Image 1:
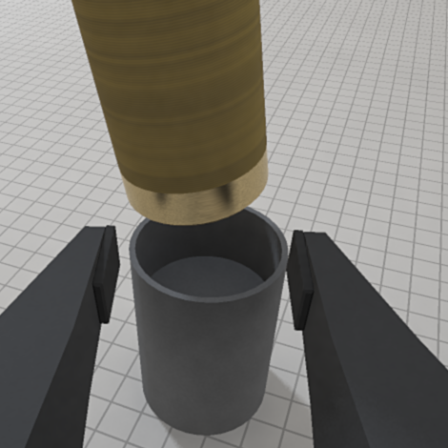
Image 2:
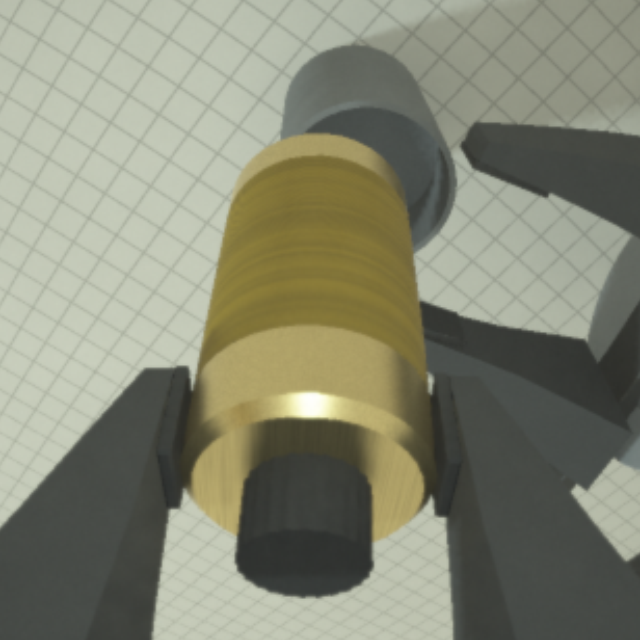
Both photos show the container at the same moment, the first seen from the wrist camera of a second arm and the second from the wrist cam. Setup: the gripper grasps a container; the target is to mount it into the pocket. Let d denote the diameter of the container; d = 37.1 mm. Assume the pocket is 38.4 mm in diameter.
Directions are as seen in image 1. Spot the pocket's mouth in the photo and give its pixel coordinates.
(208,244)

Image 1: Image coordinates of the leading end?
(197,185)

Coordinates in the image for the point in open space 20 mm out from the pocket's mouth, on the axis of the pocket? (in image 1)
(210,180)

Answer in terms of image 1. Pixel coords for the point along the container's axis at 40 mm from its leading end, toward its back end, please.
(171,30)

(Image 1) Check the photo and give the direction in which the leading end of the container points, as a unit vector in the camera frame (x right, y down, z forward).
[0.16, 0.73, 0.67]

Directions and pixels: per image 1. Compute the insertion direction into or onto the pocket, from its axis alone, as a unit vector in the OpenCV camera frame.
[0.02, 0.75, 0.66]

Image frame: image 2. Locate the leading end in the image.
(318,206)

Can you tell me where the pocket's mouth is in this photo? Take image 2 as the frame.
(366,187)

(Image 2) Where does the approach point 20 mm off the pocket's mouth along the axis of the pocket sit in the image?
(372,224)

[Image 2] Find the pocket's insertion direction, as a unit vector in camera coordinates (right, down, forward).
[0.05, -0.64, 0.77]

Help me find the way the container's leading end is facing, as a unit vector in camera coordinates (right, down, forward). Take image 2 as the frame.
[0.07, -0.74, 0.67]

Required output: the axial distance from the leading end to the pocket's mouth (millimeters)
12 mm

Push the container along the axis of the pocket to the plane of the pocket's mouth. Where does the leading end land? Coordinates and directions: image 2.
(318,185)

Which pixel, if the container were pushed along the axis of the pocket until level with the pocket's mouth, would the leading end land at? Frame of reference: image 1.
(196,220)

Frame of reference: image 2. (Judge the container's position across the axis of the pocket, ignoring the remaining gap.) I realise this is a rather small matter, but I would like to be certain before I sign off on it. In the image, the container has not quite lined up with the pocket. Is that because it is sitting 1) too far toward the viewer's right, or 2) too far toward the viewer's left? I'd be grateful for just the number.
2

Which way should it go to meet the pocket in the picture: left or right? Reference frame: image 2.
Right

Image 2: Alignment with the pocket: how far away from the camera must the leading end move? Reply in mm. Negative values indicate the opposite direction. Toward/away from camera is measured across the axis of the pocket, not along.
1

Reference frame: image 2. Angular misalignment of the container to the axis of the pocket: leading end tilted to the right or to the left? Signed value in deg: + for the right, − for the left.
2.0

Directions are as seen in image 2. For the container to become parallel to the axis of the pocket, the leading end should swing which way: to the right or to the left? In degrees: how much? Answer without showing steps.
Left, 2.0 degrees

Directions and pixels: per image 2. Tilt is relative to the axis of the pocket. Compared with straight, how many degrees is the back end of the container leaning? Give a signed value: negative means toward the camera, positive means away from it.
+8.4°

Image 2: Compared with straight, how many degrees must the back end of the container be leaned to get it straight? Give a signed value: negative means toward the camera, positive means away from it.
-8.4°

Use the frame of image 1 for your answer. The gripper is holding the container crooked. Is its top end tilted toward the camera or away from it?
toward

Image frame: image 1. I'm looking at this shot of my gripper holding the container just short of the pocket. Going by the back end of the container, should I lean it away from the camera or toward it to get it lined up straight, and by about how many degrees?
Away from the camera, 1.7°
